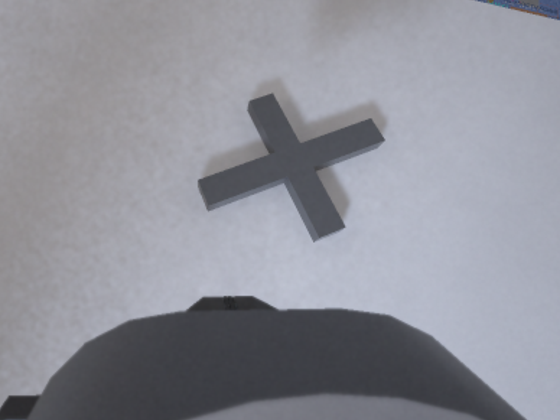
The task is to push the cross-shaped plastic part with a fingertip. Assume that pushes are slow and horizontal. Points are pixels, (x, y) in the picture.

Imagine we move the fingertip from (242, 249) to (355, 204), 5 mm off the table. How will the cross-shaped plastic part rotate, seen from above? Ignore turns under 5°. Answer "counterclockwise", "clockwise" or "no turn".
counterclockwise
